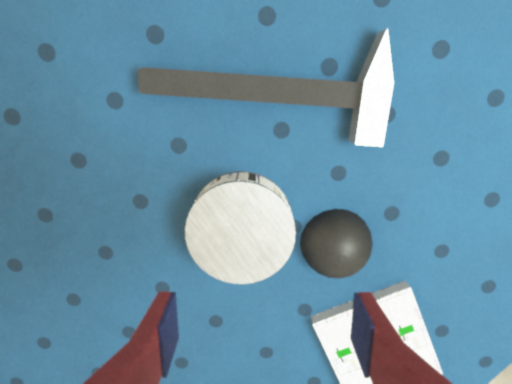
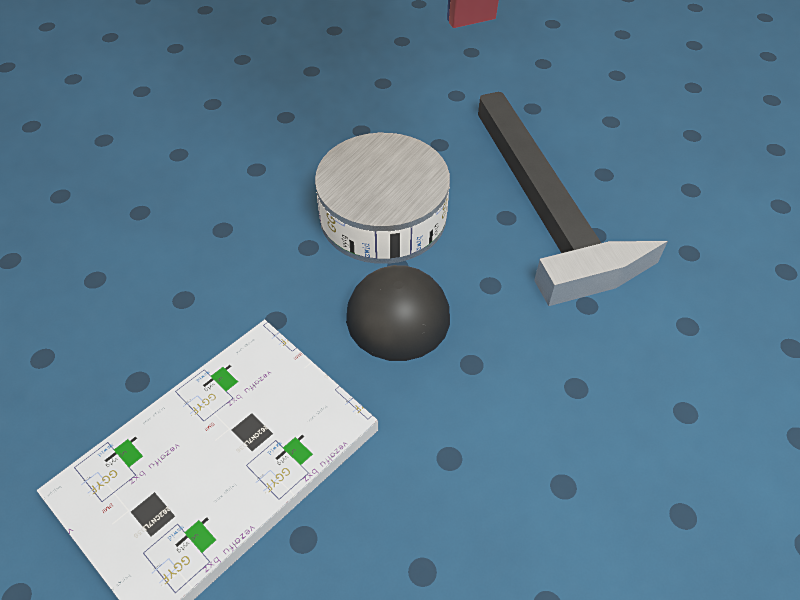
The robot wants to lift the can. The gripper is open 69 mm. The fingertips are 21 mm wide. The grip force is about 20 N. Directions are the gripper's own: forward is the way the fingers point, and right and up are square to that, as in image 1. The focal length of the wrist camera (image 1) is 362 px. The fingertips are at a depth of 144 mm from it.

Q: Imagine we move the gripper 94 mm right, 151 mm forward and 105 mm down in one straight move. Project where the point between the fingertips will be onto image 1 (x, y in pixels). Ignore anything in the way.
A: (366, 312)

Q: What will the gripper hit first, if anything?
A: Nothing

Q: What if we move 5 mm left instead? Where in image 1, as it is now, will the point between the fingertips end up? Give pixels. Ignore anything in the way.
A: (251, 315)

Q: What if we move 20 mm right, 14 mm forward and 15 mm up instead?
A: (310, 264)

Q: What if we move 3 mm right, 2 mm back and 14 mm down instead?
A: (272, 348)

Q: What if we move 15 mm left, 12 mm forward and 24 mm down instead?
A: (230, 345)

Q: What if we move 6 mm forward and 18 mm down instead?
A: (263, 341)

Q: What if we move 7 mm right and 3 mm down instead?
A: (281, 322)

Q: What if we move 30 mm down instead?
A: (264, 376)

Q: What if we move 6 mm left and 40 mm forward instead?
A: (251, 266)
